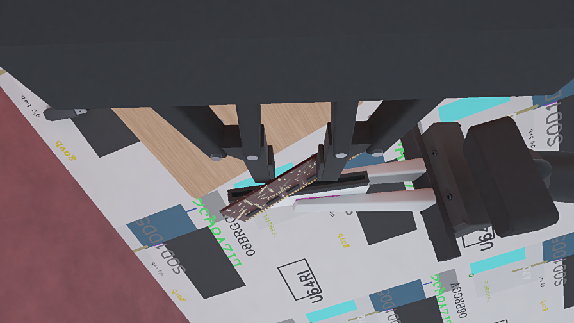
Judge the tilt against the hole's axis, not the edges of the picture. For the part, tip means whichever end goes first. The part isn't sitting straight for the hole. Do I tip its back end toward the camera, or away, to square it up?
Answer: Away

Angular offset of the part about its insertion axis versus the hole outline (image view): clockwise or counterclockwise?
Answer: counterclockwise

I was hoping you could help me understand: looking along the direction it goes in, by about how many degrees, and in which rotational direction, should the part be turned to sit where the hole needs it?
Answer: 21° clockwise

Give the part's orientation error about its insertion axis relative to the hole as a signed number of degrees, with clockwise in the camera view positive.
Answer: -21°

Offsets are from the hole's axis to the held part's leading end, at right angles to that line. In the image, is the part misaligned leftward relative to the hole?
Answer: No

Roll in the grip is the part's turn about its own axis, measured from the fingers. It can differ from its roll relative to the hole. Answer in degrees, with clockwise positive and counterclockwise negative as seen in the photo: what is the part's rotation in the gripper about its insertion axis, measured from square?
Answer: -28°

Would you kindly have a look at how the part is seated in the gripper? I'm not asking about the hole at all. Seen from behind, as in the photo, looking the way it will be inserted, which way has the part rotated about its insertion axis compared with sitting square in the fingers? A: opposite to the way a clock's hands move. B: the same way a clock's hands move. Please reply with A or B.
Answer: A

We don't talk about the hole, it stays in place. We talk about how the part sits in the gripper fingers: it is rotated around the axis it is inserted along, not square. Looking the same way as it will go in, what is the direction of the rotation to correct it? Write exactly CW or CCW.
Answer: CW

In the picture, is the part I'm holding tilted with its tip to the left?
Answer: No

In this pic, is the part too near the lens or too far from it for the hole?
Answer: Too near
